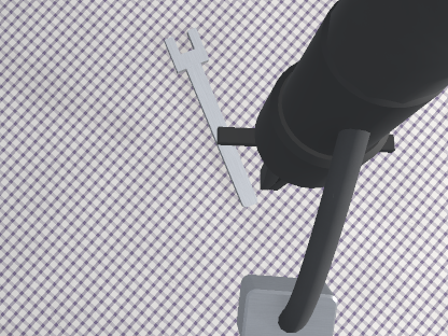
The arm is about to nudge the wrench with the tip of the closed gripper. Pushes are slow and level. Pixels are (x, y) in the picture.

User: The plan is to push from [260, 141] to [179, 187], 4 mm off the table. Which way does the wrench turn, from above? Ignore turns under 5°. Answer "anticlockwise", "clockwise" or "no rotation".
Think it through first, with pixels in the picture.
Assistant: In the picture, it goes mostly left.
The center of mass is at [211, 111].
The push's line passes below the center of mass.
Pushing left, below the center of mass, turns it clockwise.
Answer: clockwise
